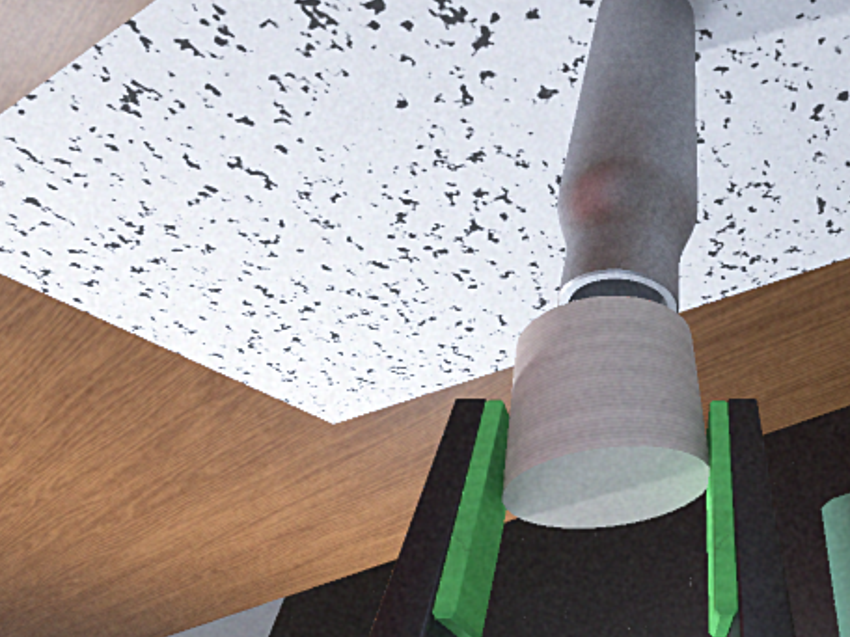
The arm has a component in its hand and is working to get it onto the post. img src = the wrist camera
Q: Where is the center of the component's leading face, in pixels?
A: [605, 346]
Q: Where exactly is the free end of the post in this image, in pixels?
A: [618, 308]
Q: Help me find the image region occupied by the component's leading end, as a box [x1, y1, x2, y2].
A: [516, 294, 690, 388]
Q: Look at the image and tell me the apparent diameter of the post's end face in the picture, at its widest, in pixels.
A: 117
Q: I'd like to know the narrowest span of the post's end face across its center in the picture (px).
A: 67
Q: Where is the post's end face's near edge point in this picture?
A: [622, 273]
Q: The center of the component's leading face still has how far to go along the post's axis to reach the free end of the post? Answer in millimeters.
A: 13.3 mm
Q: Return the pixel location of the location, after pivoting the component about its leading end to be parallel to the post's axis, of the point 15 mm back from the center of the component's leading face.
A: [595, 443]
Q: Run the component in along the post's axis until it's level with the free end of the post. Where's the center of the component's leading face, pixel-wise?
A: [613, 277]
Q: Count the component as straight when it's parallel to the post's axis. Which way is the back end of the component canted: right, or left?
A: It's canted right.
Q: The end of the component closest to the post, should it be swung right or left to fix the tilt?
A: It should be swung right.
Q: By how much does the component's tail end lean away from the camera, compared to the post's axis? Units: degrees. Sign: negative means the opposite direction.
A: -1
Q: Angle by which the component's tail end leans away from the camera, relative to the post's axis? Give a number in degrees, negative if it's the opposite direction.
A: -1
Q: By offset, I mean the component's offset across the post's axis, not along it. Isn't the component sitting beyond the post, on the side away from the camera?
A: No
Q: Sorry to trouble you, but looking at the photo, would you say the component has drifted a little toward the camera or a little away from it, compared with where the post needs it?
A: toward
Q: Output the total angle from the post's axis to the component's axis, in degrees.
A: 7
